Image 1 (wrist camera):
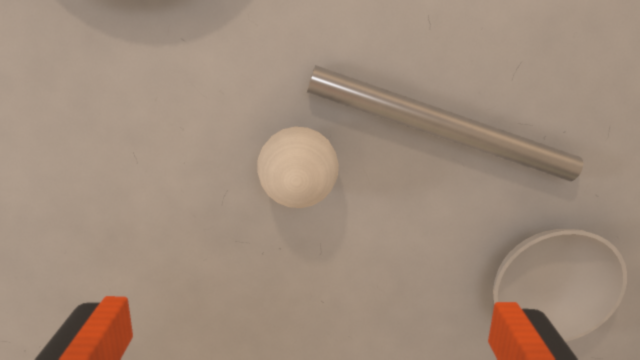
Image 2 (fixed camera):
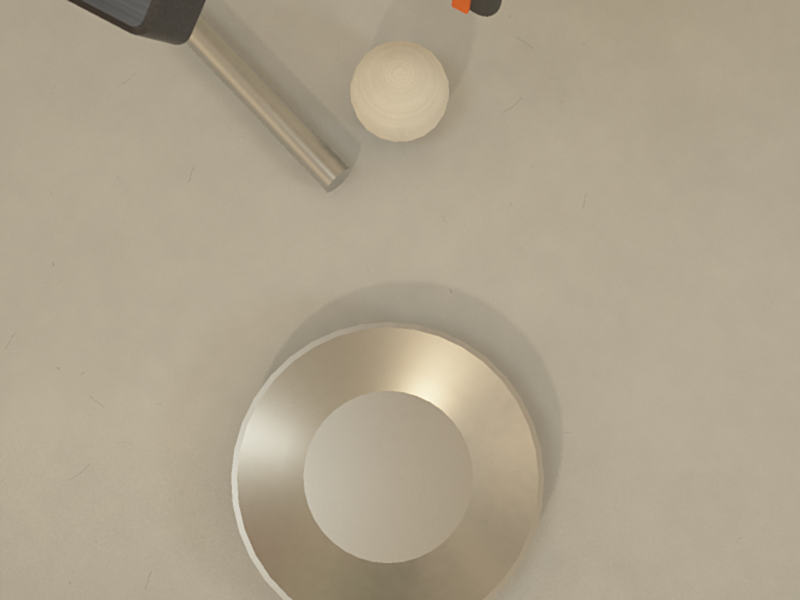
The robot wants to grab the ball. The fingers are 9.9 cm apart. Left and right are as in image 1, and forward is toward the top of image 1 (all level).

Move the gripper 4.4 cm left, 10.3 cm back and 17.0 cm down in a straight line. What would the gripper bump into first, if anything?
Nothing
